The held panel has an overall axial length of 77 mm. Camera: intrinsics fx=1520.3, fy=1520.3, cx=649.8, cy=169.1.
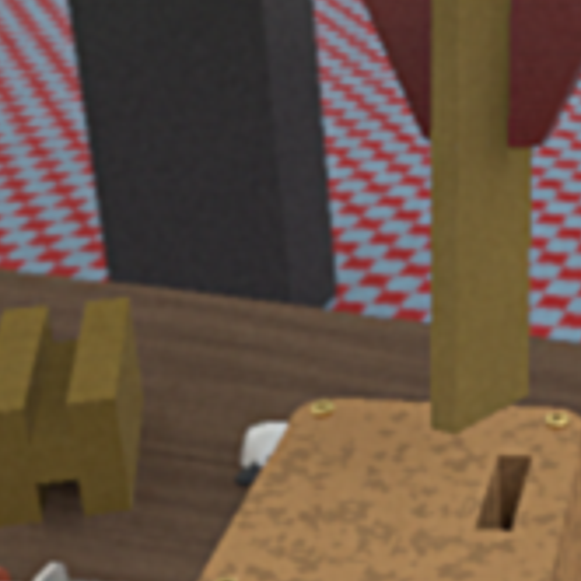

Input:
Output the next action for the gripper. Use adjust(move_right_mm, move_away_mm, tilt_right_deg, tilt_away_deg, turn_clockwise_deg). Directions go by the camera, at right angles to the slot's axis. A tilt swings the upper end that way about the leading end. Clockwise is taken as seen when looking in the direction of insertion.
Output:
adjust(3.7, -5.5, -3, -9, -25)
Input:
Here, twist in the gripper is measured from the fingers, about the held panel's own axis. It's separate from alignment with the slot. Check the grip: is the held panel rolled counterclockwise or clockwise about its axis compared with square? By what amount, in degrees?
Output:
clockwise, 25°
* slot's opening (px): [504, 491]
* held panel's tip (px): [480, 411]
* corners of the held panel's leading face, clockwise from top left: [430, 429], [503, 389], [528, 395], [455, 436]
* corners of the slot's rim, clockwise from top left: [497, 454], [533, 456], [512, 531], [473, 529]
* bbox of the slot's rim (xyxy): [473, 454, 533, 531]
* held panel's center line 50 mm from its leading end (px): [483, 142]
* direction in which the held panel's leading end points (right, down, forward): [-0.04, 0.97, 0.23]
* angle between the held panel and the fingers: 14°
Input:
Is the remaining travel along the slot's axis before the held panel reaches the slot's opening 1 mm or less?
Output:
no
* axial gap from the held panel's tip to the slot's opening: 13.6 mm
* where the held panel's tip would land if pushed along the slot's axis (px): [483, 475]
